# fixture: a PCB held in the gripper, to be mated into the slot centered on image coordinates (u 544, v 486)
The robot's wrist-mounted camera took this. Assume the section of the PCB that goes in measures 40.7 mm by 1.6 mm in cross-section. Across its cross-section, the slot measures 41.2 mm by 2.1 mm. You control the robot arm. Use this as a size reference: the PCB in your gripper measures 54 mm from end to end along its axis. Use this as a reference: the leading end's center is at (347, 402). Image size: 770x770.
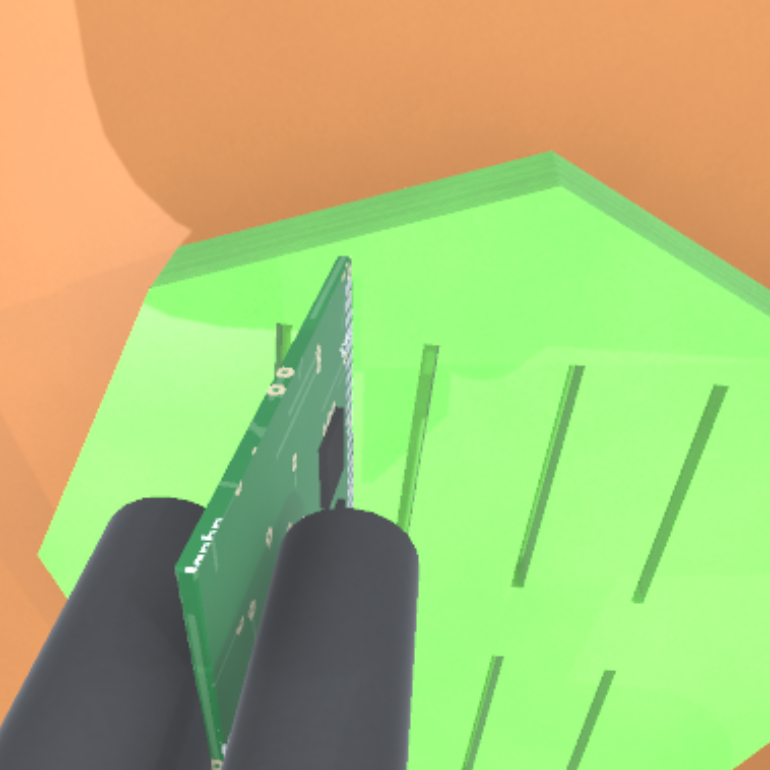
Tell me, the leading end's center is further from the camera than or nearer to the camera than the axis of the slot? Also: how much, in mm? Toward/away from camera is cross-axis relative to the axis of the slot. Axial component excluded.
Nearer, 18.5 mm

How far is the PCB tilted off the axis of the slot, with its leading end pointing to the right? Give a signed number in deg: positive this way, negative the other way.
6

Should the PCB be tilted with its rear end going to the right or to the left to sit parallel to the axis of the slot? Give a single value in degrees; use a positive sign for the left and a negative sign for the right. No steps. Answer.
-6

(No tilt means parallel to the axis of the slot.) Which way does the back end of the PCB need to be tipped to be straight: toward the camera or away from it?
The back end needs to be tipped toward the camera.

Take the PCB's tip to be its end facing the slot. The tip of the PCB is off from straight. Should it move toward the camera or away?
away

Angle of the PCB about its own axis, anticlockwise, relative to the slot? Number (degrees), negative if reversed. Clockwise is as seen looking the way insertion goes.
5

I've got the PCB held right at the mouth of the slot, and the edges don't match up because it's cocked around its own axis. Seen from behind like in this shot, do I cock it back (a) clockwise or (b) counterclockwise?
a

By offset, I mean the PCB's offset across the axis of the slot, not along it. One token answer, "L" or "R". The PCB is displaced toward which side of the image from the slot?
L

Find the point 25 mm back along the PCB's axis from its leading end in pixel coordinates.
(299, 525)

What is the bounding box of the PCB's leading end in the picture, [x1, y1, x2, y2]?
[338, 256, 353, 520]

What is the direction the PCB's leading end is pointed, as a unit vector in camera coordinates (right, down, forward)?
[0.15, -0.62, 0.77]

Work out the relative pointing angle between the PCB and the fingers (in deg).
7 deg

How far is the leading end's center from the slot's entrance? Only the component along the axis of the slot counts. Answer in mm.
7.7 mm

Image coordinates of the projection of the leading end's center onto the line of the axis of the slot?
(548, 518)

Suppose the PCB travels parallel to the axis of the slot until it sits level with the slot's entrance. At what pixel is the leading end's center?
(353, 373)

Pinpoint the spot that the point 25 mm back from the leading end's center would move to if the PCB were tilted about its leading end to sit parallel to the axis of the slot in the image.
(322, 520)

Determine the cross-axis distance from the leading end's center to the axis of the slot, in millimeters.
33.3 mm
